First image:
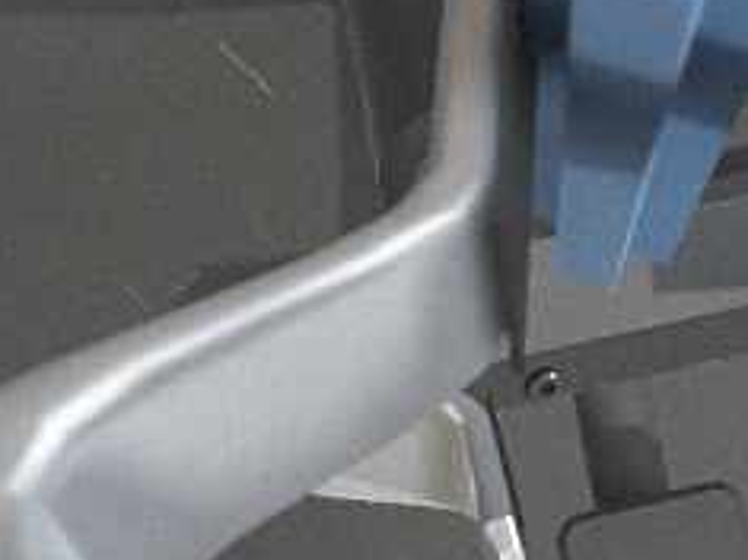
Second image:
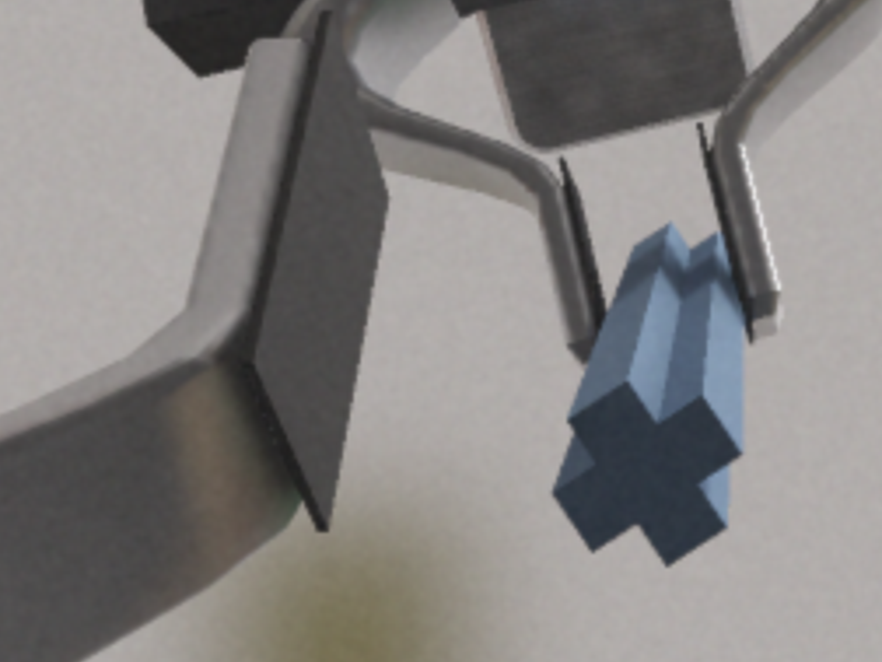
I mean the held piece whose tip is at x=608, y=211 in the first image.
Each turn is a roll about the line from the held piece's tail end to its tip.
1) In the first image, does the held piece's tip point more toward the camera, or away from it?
away
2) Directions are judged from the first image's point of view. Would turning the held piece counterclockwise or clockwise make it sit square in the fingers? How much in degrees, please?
counterclockwise, 20°
